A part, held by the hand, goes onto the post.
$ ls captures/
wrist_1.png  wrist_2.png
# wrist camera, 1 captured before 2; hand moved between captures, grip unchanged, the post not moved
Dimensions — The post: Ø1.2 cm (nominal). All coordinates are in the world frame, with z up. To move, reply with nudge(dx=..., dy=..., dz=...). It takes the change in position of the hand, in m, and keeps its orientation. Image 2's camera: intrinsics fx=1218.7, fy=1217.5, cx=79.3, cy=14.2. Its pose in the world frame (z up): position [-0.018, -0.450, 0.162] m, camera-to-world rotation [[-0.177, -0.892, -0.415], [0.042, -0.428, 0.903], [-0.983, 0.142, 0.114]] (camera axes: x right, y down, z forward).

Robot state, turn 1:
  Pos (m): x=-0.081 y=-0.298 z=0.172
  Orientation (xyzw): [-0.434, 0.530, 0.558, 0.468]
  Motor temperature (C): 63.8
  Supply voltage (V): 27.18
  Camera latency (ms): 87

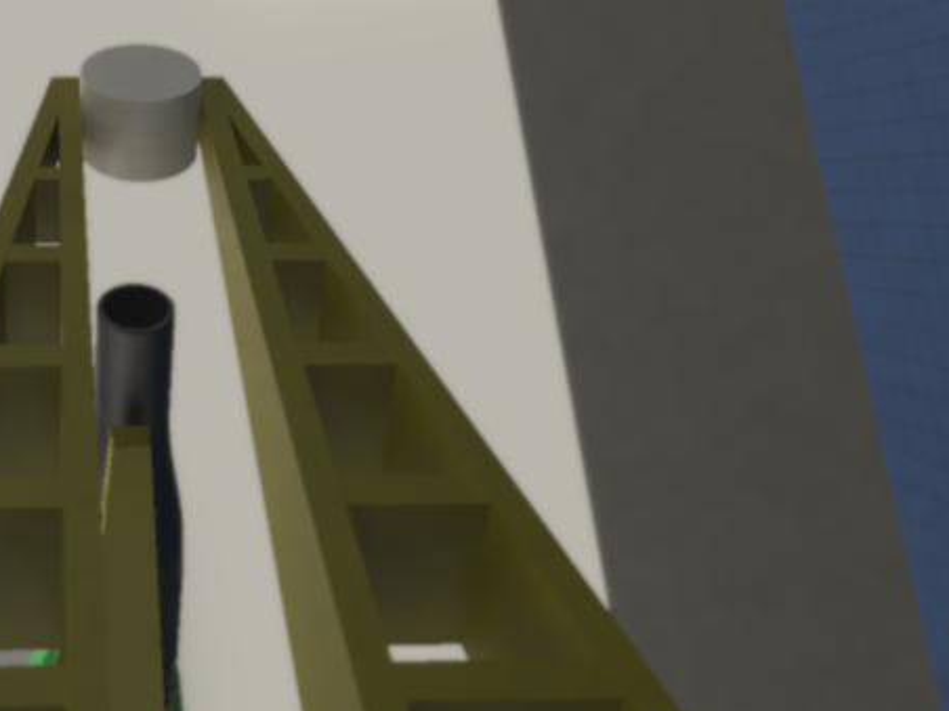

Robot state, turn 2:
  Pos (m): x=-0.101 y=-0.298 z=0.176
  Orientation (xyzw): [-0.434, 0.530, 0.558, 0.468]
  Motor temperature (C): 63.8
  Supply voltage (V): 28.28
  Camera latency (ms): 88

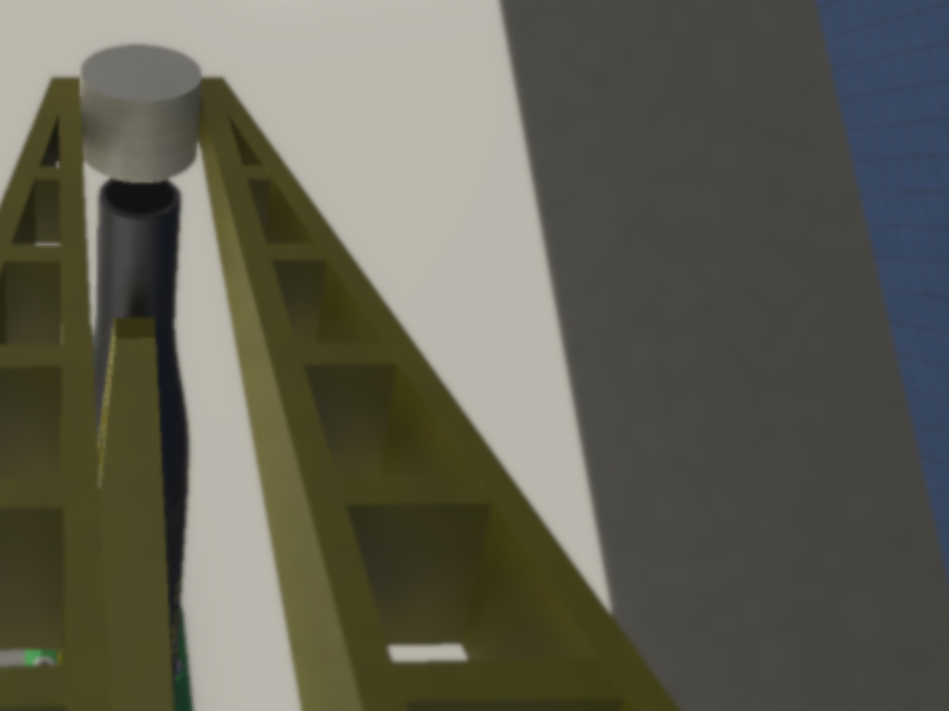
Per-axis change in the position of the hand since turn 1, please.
x=-0.020 y=0.000 z=0.004
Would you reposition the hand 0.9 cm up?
nudge(dx=0.000, dy=0.000, dz=0.009)
